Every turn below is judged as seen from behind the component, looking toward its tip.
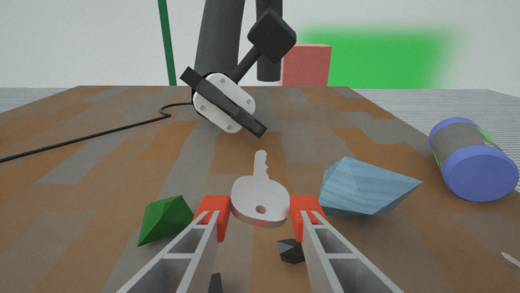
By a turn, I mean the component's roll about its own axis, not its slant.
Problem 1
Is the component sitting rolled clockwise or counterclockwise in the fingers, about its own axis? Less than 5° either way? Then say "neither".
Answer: clockwise
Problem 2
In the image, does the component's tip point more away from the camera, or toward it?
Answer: away
